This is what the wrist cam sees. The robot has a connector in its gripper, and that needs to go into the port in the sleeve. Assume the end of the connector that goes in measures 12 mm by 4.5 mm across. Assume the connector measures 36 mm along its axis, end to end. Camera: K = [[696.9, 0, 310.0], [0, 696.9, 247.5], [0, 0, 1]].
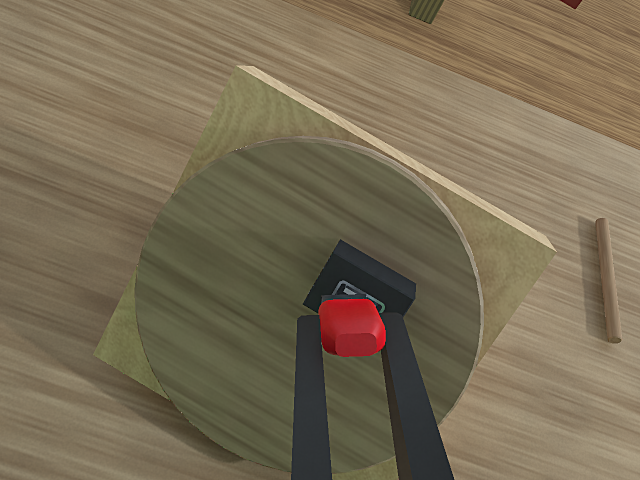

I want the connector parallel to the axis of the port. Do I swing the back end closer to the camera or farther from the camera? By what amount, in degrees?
Farther, 7°
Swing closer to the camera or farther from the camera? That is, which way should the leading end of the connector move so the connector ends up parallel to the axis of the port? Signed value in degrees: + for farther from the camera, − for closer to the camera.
-7
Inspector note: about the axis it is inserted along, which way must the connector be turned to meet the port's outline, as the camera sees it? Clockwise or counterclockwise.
clockwise
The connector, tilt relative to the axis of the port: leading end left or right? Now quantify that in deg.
Left, 9°
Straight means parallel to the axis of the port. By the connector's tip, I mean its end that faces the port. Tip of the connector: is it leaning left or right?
Left.
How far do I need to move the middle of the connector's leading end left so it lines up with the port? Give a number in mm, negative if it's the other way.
-4
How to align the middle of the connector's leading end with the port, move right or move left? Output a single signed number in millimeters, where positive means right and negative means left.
4
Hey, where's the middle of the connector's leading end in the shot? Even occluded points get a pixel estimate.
(343, 302)
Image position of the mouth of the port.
(357, 302)
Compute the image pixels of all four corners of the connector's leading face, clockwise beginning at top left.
(320, 295), (365, 293), (366, 310), (321, 311)
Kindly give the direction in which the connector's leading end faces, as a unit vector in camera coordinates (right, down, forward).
[-0.03, -0.18, 0.98]
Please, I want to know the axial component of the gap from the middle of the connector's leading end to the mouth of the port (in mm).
3 mm
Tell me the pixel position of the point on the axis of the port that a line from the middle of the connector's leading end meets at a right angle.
(356, 306)
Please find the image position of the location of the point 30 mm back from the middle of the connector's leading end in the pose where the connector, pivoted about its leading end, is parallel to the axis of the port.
(327, 344)
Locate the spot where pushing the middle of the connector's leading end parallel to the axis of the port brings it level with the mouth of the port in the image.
(344, 298)
